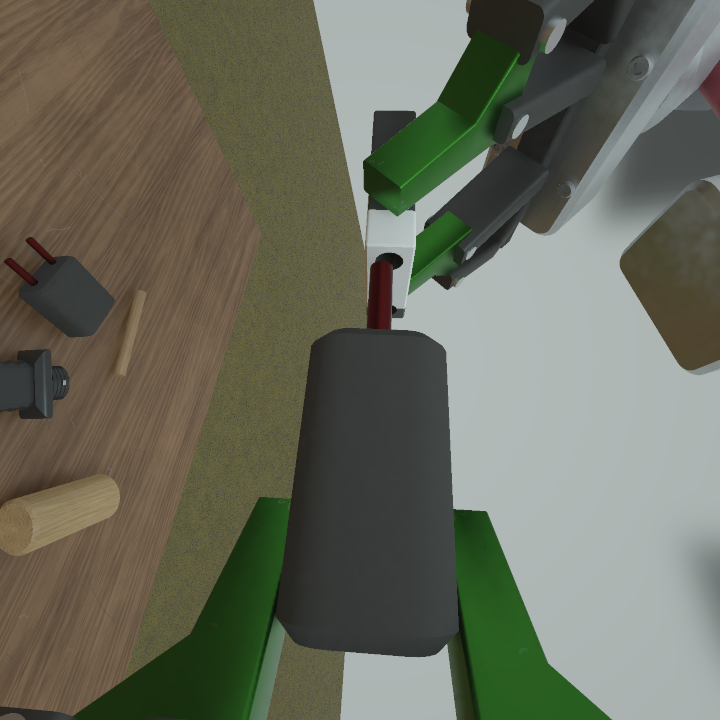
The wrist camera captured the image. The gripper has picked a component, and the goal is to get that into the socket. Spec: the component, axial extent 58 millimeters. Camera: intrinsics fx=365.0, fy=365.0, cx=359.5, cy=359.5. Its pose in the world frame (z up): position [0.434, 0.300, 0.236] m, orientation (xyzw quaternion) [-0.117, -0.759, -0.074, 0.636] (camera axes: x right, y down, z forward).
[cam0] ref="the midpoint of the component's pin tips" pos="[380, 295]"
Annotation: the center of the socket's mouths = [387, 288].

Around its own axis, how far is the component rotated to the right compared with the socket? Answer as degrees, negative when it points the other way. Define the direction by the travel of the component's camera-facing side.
0
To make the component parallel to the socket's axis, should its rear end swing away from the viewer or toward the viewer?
away
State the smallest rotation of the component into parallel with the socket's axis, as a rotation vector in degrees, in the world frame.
[0, 0, 3]
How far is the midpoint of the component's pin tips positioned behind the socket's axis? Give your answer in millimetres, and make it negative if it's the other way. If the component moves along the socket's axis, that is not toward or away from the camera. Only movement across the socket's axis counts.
-2
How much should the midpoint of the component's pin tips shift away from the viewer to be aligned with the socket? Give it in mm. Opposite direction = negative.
2
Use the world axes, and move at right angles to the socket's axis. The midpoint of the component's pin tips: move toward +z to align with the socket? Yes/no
yes
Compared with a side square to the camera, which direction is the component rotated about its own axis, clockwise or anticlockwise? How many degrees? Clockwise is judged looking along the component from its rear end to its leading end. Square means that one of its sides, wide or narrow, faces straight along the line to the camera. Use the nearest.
0°
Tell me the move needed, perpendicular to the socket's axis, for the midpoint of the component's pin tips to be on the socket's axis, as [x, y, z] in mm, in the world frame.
[-2.0, 1.6, 1.1]
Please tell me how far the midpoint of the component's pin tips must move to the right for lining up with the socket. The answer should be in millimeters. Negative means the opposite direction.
1
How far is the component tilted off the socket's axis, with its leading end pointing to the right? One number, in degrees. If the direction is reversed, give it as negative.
0
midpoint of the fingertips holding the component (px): [370, 524]
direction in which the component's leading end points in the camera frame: [0.06, -0.90, 0.42]
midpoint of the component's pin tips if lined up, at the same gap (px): [386, 301]
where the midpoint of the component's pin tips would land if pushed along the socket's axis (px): [381, 281]
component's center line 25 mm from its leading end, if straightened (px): [375, 408]
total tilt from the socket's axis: 3°
